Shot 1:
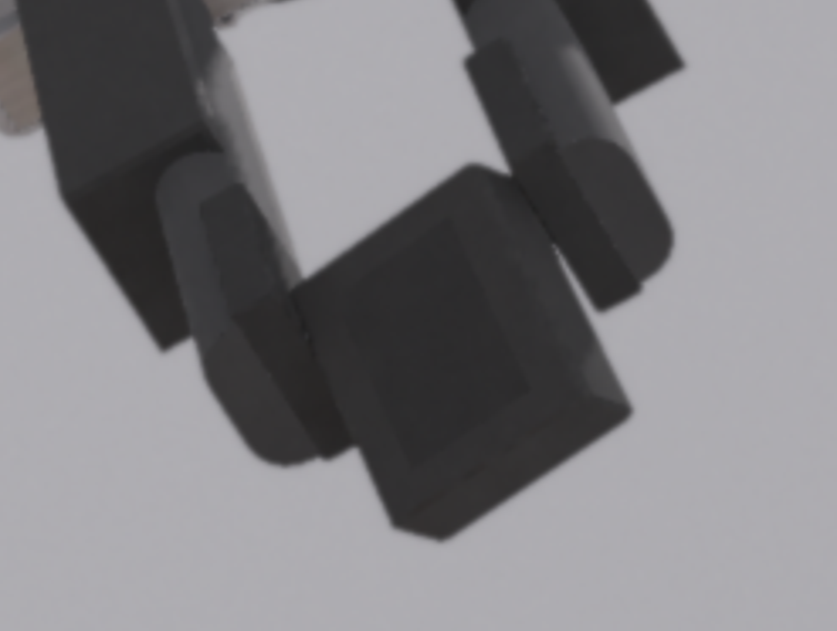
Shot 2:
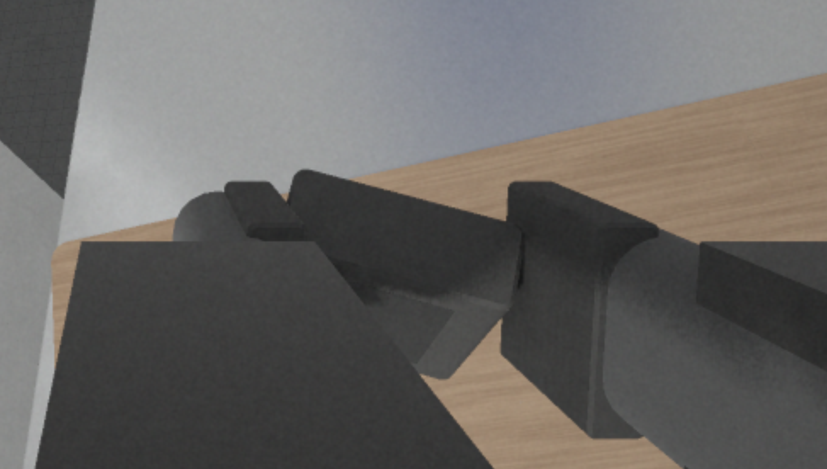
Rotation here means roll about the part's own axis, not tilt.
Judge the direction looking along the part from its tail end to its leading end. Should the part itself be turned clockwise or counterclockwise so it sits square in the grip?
counterclockwise
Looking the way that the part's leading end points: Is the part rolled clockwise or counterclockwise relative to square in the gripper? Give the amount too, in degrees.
18° clockwise
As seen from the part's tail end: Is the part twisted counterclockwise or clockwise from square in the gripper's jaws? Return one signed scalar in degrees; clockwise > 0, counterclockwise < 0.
+18
